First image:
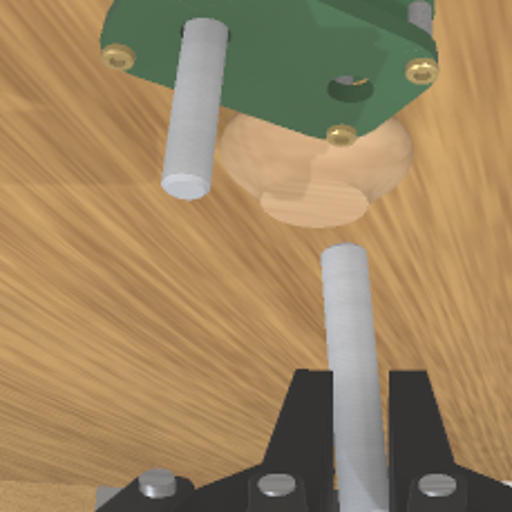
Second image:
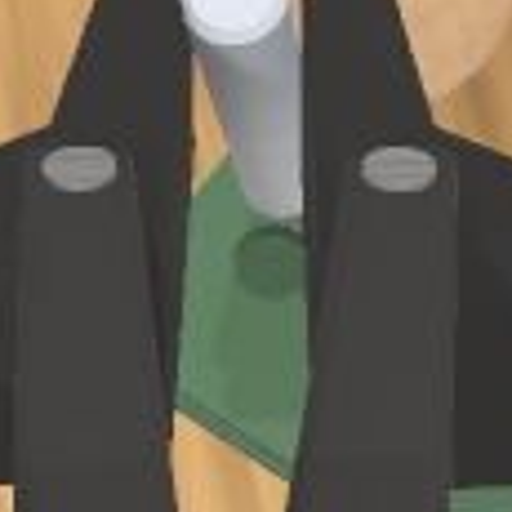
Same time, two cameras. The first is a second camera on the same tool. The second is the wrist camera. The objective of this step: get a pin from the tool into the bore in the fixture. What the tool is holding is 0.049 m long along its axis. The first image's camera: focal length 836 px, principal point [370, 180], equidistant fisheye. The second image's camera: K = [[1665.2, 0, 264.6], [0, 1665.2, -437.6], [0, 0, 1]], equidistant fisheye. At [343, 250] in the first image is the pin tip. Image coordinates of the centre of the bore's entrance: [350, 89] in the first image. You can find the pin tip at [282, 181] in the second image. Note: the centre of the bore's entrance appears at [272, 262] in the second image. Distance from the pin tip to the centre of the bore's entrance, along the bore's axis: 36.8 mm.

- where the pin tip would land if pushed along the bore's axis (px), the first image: [346, 87]

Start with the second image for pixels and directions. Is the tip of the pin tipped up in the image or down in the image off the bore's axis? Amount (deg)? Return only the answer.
0 degrees
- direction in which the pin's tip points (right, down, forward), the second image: [0.09, 0.63, 0.78]

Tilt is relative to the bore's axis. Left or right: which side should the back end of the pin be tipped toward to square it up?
Right

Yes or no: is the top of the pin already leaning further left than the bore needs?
yes

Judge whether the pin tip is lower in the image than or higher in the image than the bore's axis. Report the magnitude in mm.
0.9 mm lower
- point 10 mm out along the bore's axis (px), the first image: [349, 130]
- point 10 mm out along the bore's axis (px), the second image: [273, 241]
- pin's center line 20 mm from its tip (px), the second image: [265, 117]
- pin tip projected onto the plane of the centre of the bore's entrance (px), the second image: [279, 268]
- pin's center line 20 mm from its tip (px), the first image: [352, 353]
